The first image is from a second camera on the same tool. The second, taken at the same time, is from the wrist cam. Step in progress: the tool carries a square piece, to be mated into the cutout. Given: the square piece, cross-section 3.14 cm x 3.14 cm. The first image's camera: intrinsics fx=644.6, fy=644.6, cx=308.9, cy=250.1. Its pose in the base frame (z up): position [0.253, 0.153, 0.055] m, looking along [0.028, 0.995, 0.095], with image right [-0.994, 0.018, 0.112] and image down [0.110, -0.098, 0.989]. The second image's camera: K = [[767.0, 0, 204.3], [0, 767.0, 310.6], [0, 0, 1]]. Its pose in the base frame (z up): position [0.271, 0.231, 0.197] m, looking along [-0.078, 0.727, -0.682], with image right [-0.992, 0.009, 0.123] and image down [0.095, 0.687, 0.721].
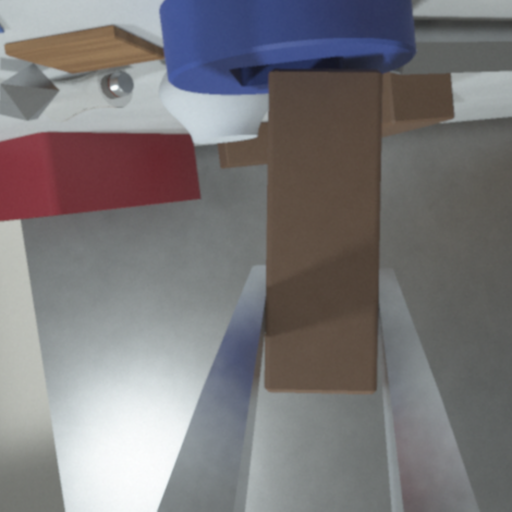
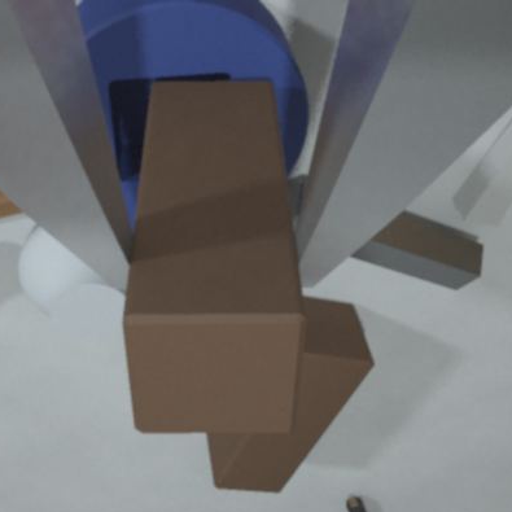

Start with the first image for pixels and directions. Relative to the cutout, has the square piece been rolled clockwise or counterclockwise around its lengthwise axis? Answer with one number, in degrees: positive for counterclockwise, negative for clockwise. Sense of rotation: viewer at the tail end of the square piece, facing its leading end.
0
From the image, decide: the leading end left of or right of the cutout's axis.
Right
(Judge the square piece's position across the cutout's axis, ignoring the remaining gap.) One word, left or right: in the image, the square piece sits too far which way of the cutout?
right
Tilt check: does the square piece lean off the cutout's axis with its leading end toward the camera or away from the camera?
Away
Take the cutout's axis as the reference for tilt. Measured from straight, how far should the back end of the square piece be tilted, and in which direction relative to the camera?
4°, away from the camera
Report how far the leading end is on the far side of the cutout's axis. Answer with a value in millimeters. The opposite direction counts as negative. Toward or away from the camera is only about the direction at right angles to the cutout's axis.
-0.2
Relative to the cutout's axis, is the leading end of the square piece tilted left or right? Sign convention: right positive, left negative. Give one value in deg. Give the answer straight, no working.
7
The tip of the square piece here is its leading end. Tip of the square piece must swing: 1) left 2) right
1
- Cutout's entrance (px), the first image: (289, 72)
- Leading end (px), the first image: (325, 81)
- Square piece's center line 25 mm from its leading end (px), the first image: (324, 166)
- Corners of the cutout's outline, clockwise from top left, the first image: (227, 69), (344, 55), (341, 75), (242, 87)
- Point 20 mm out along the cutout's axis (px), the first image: (296, 140)
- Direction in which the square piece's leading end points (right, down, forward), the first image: [0.02, -1.00, -0.02]
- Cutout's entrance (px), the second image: (172, 130)
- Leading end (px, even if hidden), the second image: (212, 134)
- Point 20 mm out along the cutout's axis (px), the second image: (179, 174)
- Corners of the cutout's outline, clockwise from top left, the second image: (107, 80), (232, 71), (230, 173), (118, 182)
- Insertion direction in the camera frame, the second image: [-0.12, -0.72, 0.68]
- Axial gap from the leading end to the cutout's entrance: 3.9 mm
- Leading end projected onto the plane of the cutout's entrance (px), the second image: (211, 126)
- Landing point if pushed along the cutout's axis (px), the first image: (324, 68)
